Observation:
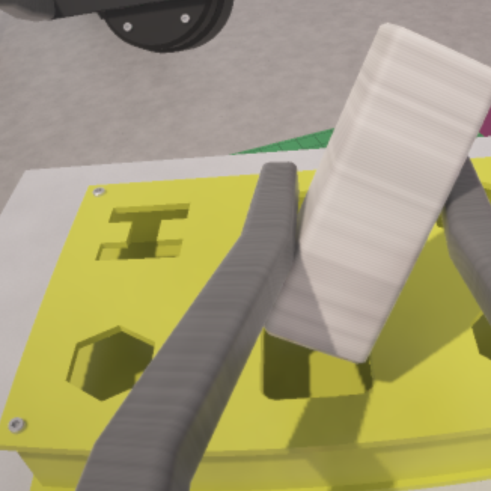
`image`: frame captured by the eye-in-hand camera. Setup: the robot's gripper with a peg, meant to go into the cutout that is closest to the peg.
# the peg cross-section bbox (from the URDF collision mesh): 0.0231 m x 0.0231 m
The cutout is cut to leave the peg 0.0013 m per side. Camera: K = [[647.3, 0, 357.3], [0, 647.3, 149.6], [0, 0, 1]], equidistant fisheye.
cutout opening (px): (315, 353)
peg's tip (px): (312, 325)
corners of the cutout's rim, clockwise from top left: (263, 318), (363, 311), (374, 391), (261, 399)
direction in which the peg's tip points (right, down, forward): [-0.40, 0.90, 0.18]
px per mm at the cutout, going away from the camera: 3.1
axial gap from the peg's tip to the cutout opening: 14.4 mm
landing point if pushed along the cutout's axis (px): (317, 366)
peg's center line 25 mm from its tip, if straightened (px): (302, 239)

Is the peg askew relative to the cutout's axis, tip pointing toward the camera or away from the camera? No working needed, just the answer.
toward

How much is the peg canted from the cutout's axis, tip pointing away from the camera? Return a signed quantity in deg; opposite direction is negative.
-17.5

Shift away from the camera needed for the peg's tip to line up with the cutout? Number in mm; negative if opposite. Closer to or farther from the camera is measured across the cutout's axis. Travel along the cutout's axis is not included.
4.0

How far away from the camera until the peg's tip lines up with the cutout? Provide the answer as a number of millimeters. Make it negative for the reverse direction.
4.0

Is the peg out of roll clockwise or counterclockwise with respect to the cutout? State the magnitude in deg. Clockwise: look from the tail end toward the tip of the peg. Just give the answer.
3.7° clockwise

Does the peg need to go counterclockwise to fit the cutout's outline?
Yes

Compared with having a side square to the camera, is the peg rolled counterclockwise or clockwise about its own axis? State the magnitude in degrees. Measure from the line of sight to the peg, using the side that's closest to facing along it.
12.8° counterclockwise
